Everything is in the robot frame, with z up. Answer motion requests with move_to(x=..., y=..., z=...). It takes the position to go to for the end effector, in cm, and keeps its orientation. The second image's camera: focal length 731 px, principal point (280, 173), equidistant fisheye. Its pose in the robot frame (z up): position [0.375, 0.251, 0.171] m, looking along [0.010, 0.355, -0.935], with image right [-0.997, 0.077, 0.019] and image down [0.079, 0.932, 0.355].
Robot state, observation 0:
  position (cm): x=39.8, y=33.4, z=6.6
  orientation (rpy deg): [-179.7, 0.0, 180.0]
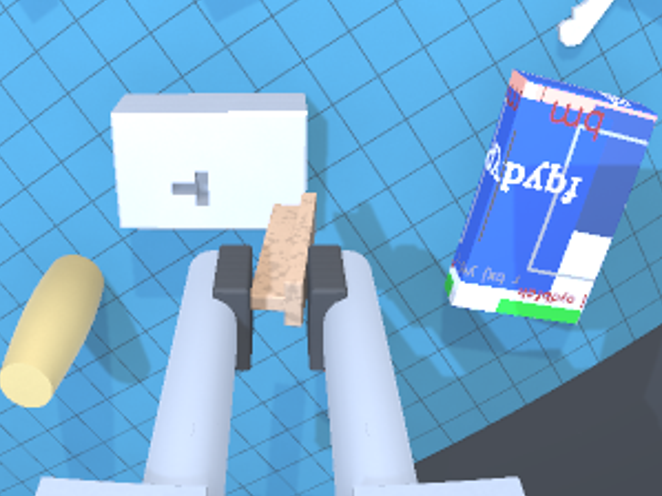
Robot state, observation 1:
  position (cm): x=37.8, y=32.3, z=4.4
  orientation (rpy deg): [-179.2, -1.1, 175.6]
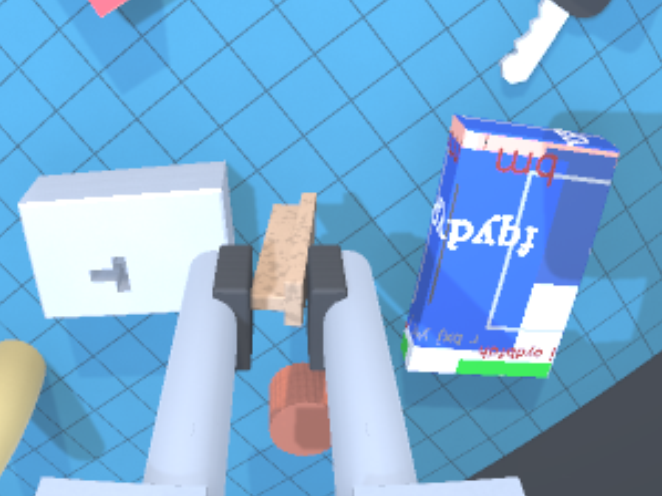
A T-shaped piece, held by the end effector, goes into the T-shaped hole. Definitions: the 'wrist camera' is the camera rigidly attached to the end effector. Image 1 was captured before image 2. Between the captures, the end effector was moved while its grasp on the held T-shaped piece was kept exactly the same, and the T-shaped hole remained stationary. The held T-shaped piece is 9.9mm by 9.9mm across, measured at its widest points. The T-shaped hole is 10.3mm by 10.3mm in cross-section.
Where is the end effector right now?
x=37.8, y=32.3, z=4.4
